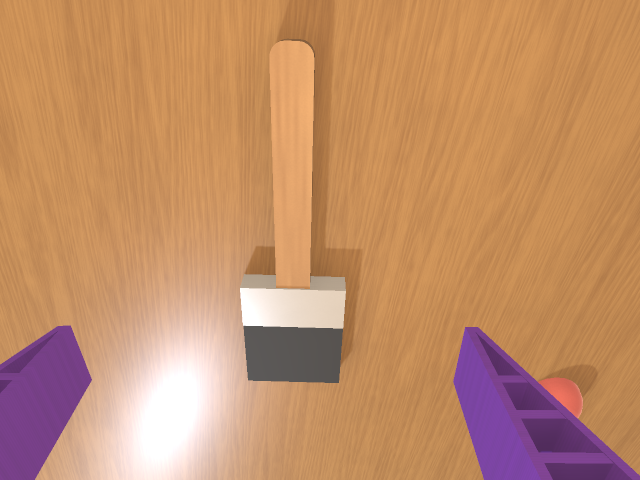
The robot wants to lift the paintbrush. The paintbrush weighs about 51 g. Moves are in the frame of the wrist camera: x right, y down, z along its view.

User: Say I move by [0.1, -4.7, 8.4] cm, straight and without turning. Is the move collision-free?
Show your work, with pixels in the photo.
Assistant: Path of the gripper's tip: [269, 354] to [295, 193]
Height above the table: 11.9 cm to 2.4 cm
Nothing is in the way.
Answer: Yes

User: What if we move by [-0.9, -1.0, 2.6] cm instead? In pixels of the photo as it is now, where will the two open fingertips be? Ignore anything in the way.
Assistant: [103, 295] and [398, 296]

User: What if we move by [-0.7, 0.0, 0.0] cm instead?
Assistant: [51, 352] and [428, 354]

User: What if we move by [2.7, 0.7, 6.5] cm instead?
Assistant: [246, 324] and [471, 325]

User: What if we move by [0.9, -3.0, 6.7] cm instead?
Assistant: [202, 230] and [424, 230]

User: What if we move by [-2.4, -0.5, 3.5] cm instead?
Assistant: [70, 307] and [345, 307]

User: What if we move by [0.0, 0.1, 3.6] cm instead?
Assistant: [146, 325] and [420, 326]
